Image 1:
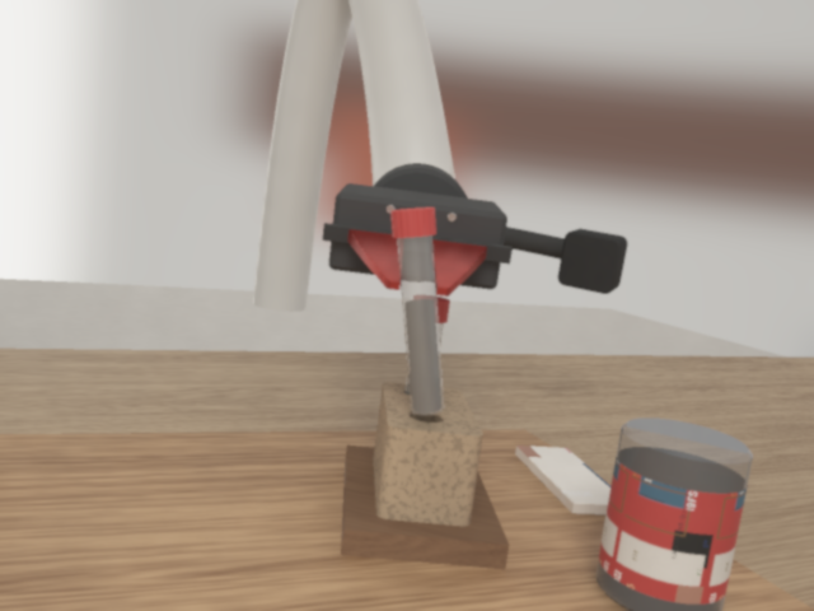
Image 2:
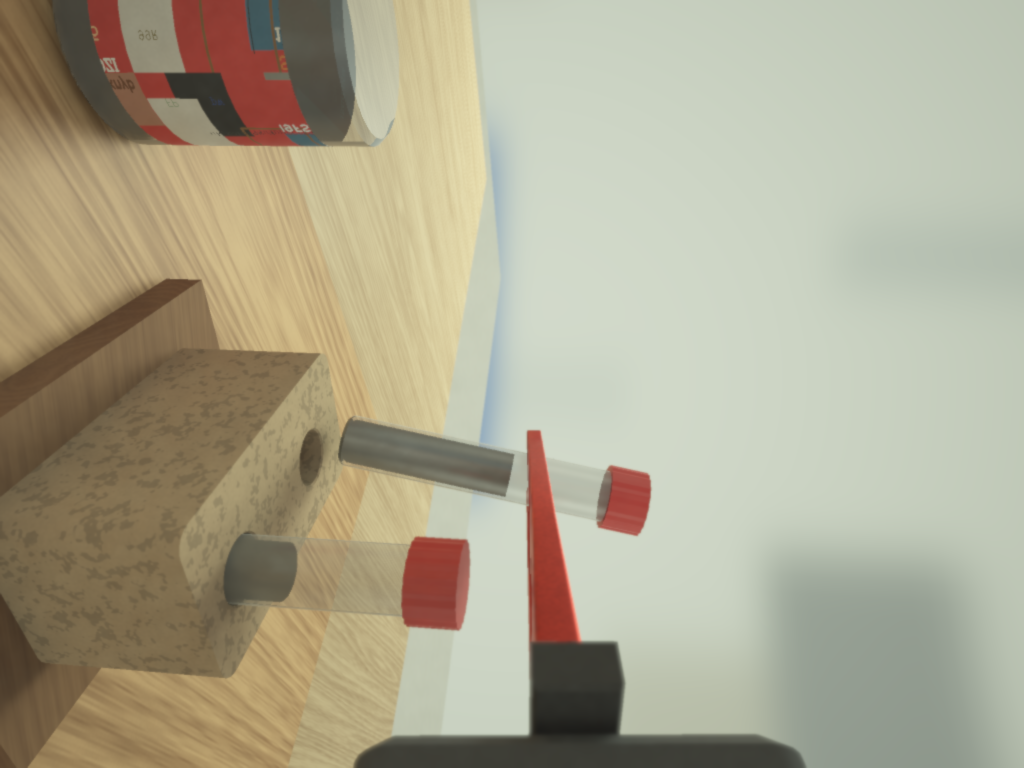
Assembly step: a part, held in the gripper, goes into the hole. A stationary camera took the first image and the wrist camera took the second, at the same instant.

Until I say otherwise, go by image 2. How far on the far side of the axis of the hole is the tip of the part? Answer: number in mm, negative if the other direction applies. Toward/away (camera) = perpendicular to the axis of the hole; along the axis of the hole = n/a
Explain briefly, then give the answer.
Image 2: tip at (346, 439), hole at (311, 457)
Image 1: tip at (427, 411), hole at (426, 417)
Let g be the gap along the axis, d the offset away from image 2's camera, and s the offset downward in image 2
s ≈ -5.5 mm
In image 2 it looks 8.8 mm out along the axis: 0.93 g + 0.38 d + 0.01 s = 8.8
In image 1 it looks 2.5 mm out along the axis: 0.96 g - 0.24 d + 0.14 s = 2.5
Solving: g = 5.7 mm, d = 9.3 mm
=> 9.3
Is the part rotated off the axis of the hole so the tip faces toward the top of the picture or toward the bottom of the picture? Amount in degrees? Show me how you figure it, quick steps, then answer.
Tip at (346, 439)
50 mm back along its center line: (517, 477)
If it were straight, that would be at (520, 448)
The difference has a component of 29.1 px toward the bottom of the picture
At about 3.58 px/mm, that's 29.1 / 3.58 = 8.1 mm
Its back end leans asin(8.1 / 50) = 9° that way, so its tip points toward the top of the picture
=> 9 degrees up
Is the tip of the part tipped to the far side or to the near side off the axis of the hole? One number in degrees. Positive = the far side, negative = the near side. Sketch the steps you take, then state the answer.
If it were straight, the part would be seen about 71° from end-on
It's seen about 78° from end-on
Its back end leans 78 - 71 = 7° to the far side, so its tip points to the near side
=> -7
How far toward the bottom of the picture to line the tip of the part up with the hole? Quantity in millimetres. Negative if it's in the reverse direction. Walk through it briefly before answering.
Tip at (346, 439), hole at (311, 457)
Gap along the axis ≈ 5.8 mm
Pushed straight in, it lands at (326, 438)
Its miss has a component of 19.8 px toward the top of the picture
Scale that way ≈ 3.63 px/mm
Offset = 19.8 / 3.63 = 5.5 mm
=> 5.5
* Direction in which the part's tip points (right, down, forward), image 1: [0.08, 0.99, 0.15]
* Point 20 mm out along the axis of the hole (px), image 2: (384, 461)
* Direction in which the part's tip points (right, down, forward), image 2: [-0.98, -0.22, -0.01]
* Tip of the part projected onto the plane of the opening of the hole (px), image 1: (425, 424)
